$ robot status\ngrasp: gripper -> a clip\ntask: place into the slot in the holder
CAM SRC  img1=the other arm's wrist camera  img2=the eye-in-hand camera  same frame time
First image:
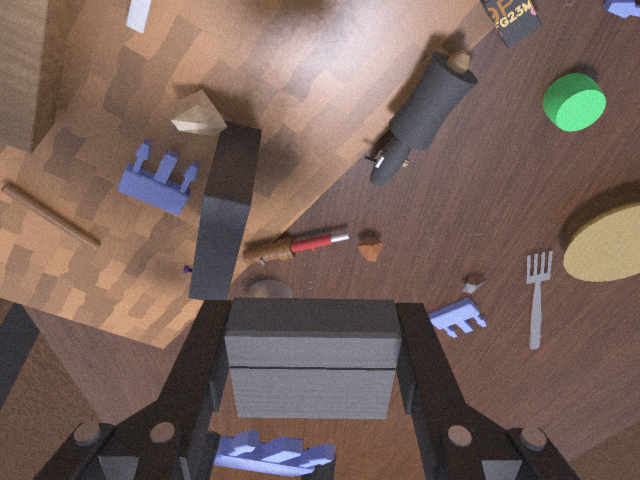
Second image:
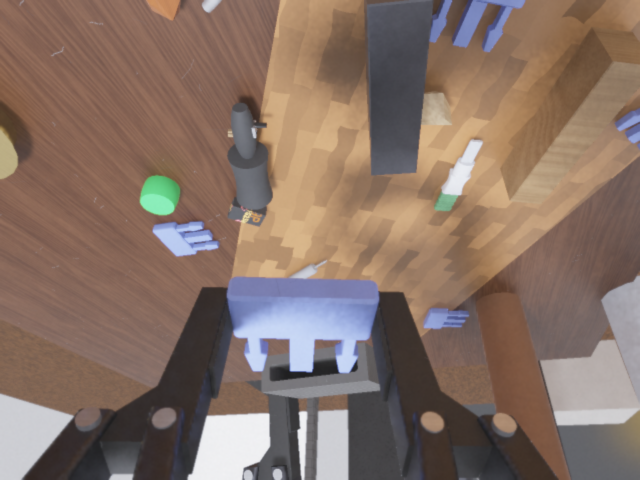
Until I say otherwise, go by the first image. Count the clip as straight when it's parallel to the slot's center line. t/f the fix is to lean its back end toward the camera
true
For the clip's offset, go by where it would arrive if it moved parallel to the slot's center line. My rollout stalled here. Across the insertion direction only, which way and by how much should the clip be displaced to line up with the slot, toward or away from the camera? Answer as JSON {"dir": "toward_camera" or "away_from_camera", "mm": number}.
{"dir": "away_from_camera", "mm": 2}
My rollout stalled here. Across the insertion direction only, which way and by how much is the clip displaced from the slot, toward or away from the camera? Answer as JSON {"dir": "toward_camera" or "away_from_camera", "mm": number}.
{"dir": "toward_camera", "mm": 2}
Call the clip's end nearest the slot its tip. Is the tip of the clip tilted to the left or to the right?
The tip is tilted to the right.
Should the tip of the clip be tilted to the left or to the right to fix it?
The tip should be tilted to the left.
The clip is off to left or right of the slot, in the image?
Left
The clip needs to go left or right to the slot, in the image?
Right
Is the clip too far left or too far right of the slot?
left
